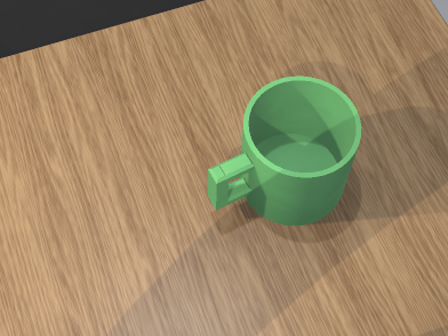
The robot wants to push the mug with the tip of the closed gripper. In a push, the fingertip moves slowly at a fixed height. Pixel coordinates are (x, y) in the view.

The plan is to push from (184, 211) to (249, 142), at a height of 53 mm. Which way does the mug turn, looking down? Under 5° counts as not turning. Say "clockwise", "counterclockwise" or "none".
clockwise
